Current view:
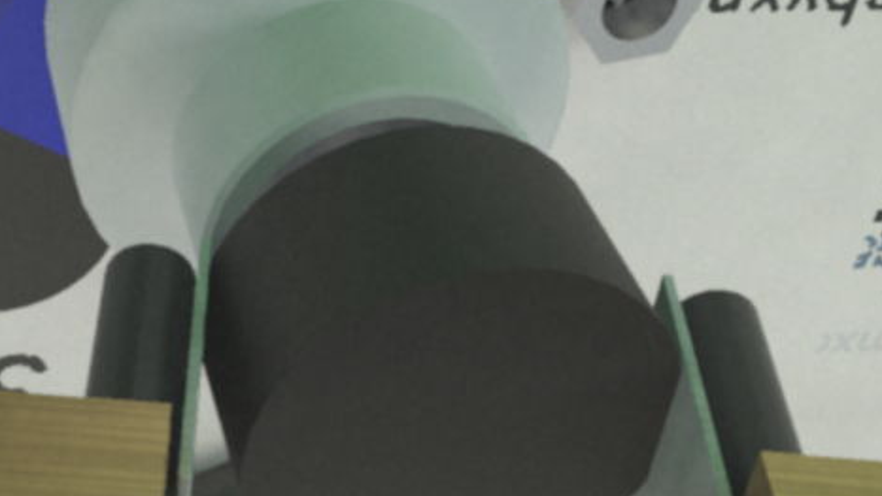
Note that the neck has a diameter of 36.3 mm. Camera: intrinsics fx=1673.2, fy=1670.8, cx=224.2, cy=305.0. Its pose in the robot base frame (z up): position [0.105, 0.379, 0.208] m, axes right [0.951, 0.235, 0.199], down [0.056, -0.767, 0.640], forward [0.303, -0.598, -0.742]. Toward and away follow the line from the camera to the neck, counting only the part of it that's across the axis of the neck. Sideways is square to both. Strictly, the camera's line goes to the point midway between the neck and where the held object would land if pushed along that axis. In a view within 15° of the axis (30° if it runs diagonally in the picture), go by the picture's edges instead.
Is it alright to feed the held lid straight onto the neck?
Yes. It's lined up and straight, so push it straight on.
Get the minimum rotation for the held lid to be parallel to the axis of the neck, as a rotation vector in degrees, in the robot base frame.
[0, 0, 0]
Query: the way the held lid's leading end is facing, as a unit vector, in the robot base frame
[0.00, 0.00, -1.00]
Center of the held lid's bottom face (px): (398, 296)
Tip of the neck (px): (377, 240)
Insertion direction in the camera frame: [-0.20, -0.64, 0.74]
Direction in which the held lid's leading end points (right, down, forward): [-0.20, -0.64, 0.74]
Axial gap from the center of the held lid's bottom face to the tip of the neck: 8.8 mm
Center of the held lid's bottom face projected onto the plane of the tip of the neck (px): (374, 240)
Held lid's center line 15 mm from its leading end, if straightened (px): (443, 401)
